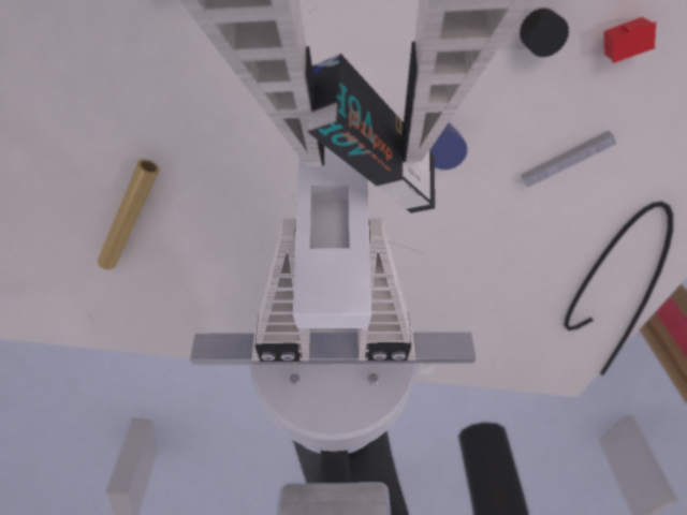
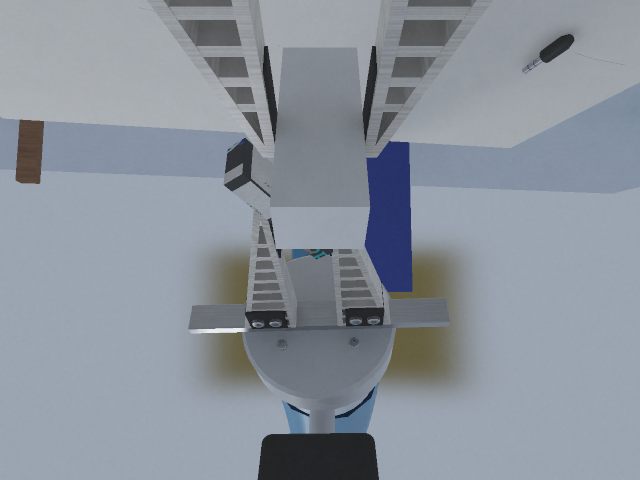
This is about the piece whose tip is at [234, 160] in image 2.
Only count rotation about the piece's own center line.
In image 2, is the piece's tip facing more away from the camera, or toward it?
toward
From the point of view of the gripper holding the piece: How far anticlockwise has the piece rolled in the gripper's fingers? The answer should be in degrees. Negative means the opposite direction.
-4
